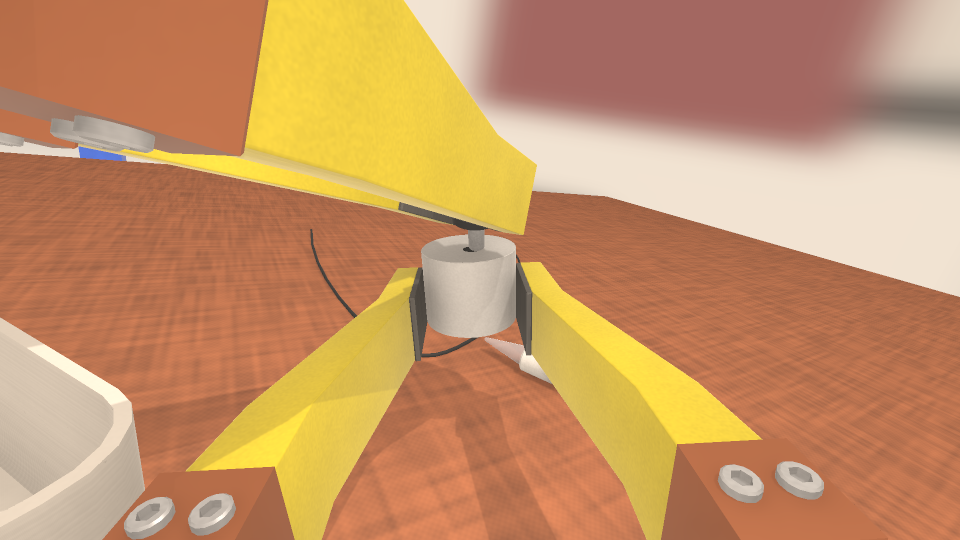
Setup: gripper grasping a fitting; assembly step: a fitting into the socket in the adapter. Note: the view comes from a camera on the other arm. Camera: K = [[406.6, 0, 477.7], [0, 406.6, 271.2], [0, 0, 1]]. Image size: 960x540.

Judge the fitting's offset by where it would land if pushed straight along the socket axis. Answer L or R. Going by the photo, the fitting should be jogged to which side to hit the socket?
L

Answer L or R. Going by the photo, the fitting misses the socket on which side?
R

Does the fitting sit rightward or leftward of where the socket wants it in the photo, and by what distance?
Rightward, 1.8 mm

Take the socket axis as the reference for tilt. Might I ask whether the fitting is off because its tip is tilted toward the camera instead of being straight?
No
